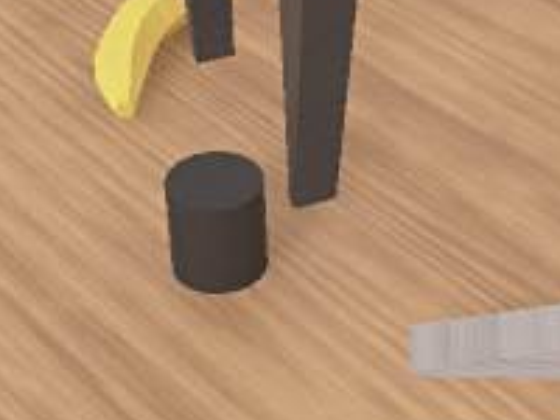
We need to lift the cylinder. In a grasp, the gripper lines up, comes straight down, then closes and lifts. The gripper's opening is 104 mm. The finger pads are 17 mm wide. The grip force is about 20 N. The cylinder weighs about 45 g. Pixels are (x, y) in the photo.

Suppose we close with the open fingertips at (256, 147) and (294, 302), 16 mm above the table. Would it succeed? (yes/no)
no
